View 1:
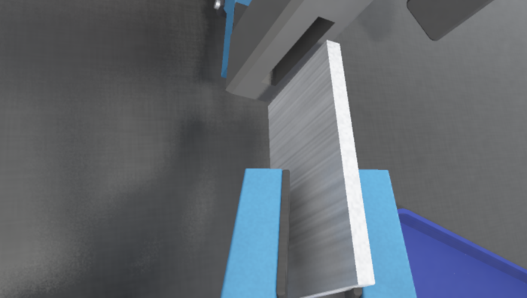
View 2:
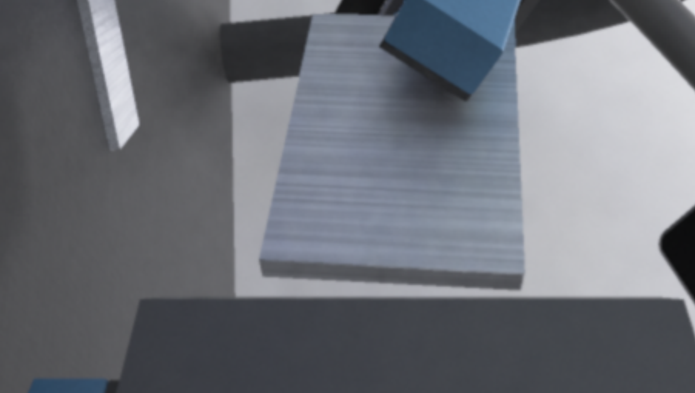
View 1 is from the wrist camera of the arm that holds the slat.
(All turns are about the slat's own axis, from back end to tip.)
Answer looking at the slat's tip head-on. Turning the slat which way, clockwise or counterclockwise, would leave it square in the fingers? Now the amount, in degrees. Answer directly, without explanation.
clockwise, 28.0°
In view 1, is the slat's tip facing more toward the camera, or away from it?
away
